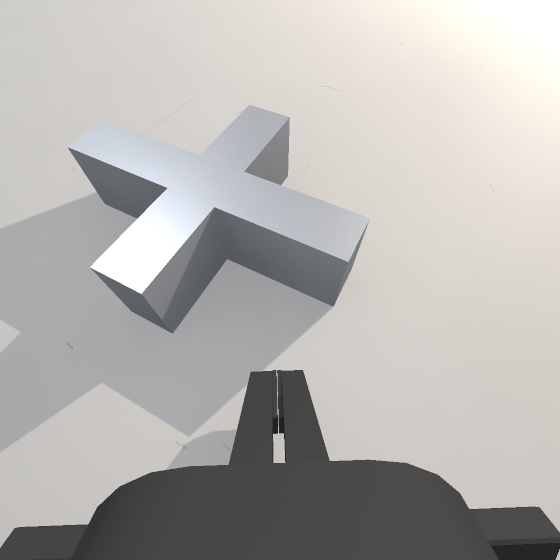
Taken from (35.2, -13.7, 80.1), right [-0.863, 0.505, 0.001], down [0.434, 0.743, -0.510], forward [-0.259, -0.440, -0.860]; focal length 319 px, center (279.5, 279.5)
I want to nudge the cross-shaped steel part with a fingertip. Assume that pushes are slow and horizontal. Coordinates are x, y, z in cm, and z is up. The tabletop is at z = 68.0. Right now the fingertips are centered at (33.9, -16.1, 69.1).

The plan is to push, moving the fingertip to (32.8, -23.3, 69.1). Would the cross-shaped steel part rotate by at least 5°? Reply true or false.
false

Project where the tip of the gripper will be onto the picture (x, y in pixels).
(217, 222)

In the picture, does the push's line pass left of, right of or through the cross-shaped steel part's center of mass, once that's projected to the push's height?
Through it
